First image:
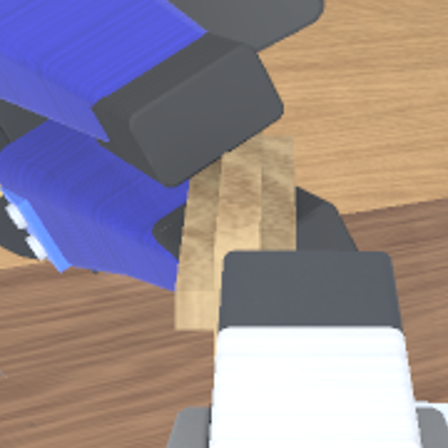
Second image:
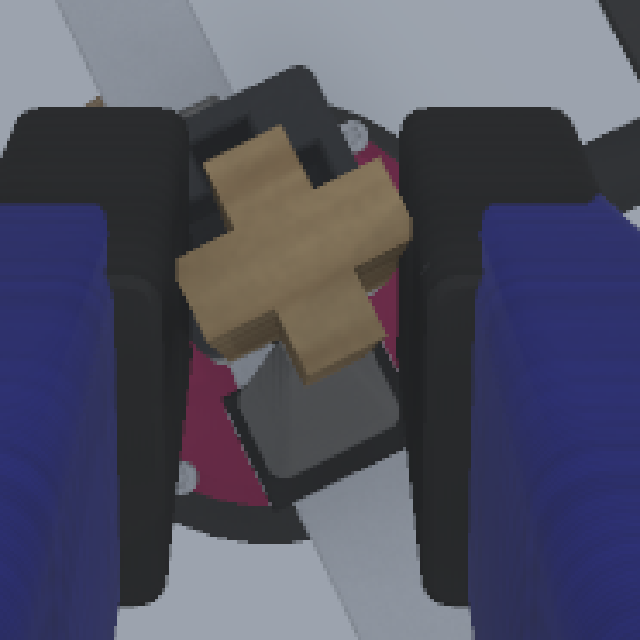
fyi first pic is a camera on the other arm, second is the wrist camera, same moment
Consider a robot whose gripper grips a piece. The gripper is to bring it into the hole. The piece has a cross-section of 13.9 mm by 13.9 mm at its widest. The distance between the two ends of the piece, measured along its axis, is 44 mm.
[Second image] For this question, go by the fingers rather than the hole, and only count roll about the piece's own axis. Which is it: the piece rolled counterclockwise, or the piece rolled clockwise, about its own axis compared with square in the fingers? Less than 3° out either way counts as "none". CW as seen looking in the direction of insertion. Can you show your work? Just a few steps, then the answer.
Across its leading end, its midline runs from (216, 333) to (371, 255)
Square in the fingers, that would run from (207, 294) to (381, 294)
So it's rolled about 27° counterclockwise
So: Counterclockwise
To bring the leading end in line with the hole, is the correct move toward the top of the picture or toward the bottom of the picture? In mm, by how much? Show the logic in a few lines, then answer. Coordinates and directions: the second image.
Leading end at (294, 294), hole at (254, 208)
Gap along the axis ≈ 3.0 mm
Pushed straight in, it lands at (294, 296)
Its miss has a component of 88.7 px toward the bottom of the picture
Scale that way ≈ 12.29 px/mm
Offset = 88.7 / 12.29 = 7.2 mm
So: Up, 7.2 mm
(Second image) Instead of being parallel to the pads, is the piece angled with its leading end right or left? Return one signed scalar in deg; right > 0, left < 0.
0
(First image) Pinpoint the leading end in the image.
(236, 310)
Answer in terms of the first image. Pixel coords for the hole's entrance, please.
(306, 323)
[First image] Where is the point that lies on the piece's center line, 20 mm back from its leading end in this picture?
(240, 229)
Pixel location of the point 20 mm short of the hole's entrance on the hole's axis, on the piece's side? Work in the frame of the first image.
(303, 239)
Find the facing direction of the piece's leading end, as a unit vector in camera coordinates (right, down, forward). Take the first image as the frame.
[0.03, 0.48, -0.88]
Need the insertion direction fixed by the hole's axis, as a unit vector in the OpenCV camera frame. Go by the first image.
[0.03, 0.48, -0.88]
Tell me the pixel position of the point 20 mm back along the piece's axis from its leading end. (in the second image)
(294, 277)
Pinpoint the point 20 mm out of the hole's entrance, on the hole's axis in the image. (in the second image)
(249, 179)
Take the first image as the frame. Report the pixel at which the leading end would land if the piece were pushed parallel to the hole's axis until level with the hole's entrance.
(235, 324)
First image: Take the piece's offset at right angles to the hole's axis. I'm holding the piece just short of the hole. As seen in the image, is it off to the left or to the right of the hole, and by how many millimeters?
To the left, 7.9 mm
